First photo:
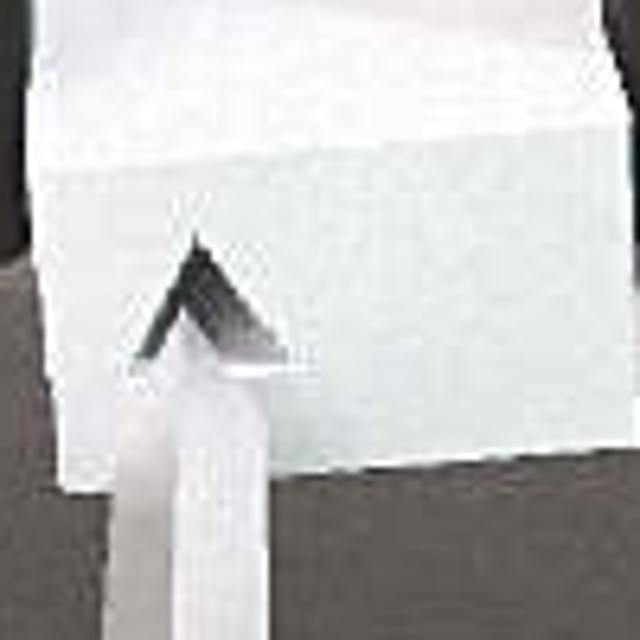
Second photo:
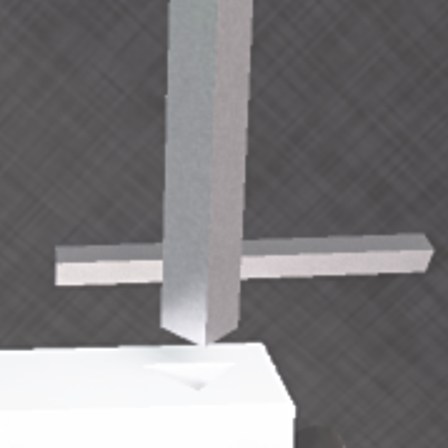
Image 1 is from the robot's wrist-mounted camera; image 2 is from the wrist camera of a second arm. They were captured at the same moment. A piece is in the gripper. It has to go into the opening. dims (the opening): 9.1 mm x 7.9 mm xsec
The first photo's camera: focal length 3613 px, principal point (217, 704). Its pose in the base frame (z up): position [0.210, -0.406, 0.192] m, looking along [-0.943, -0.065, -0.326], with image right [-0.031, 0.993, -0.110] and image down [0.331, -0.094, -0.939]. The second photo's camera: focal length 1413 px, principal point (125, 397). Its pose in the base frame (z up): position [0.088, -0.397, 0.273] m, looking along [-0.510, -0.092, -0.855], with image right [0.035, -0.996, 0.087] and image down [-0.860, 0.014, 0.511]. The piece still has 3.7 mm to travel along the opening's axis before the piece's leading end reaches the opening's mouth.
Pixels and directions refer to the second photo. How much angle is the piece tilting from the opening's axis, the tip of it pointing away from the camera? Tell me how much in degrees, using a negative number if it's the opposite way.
-0.3

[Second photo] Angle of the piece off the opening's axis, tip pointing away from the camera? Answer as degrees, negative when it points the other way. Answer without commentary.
-0.3
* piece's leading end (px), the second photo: (201, 333)

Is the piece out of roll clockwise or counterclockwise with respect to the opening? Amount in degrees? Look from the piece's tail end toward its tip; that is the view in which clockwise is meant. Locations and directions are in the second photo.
clockwise, 1.9°
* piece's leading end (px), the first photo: (189, 386)

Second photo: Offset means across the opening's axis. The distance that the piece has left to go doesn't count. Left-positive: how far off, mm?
-0.9 mm

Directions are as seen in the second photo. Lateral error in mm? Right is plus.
0.9 mm
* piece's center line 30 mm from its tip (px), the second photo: (212, 38)
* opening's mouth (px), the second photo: (192, 372)

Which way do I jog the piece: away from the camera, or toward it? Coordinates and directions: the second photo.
toward

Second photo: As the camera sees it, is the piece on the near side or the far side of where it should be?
the far side
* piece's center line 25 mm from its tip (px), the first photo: (181, 608)
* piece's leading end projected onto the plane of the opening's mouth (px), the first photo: (188, 358)
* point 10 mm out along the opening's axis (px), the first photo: (208, 407)
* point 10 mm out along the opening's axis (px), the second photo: (192, 279)

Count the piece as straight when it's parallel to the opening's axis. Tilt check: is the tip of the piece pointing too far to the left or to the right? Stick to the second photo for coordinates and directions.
left
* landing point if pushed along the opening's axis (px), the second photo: (201, 367)
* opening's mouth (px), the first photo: (205, 329)
